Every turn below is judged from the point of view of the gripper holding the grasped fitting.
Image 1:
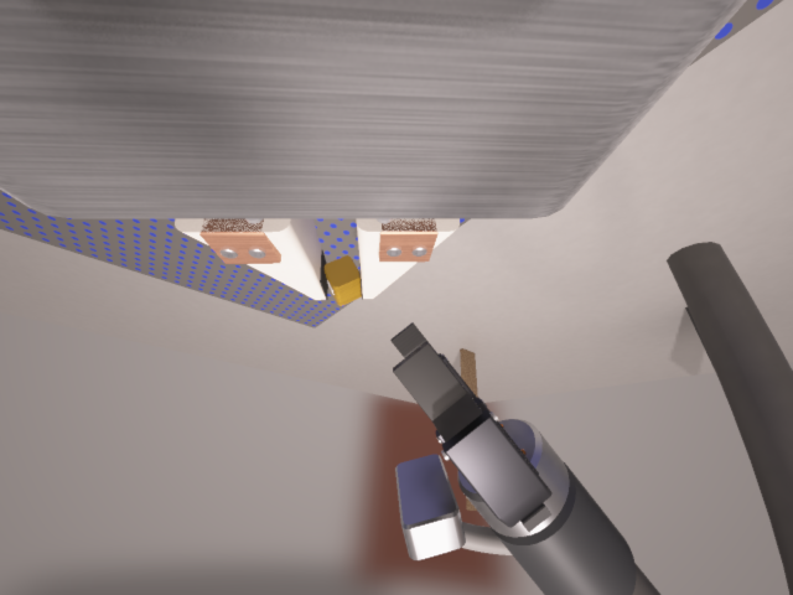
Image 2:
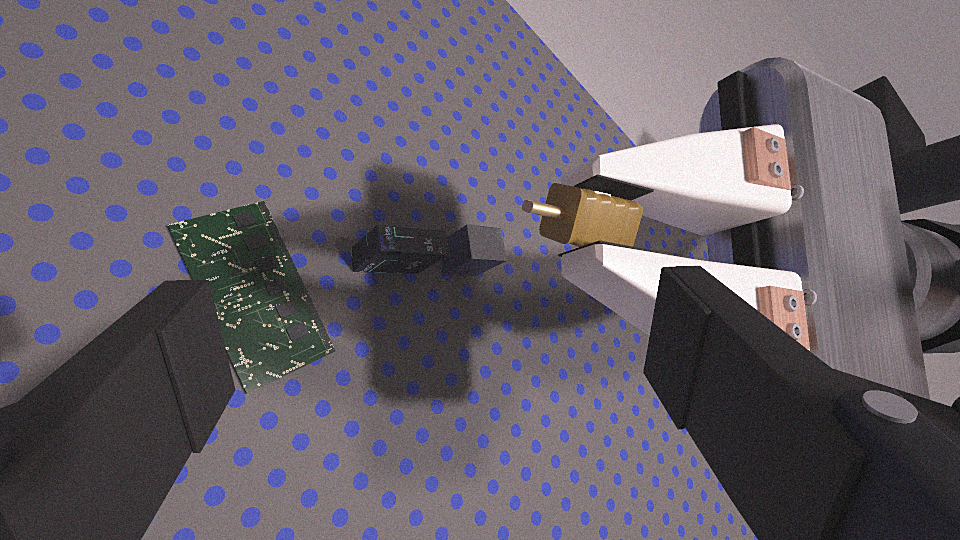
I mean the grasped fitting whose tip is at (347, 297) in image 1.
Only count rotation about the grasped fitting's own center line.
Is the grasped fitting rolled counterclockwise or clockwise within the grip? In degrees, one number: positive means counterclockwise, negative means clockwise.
+26
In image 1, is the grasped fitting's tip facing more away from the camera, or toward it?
away
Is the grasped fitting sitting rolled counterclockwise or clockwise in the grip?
counterclockwise
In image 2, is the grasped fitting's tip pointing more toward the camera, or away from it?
toward
